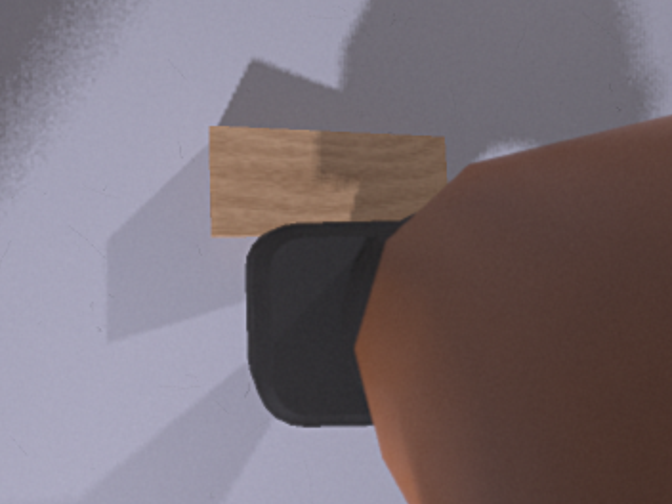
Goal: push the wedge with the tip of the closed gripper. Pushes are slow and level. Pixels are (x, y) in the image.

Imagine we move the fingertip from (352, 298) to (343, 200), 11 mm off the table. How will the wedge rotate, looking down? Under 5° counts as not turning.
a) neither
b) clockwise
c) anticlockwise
c
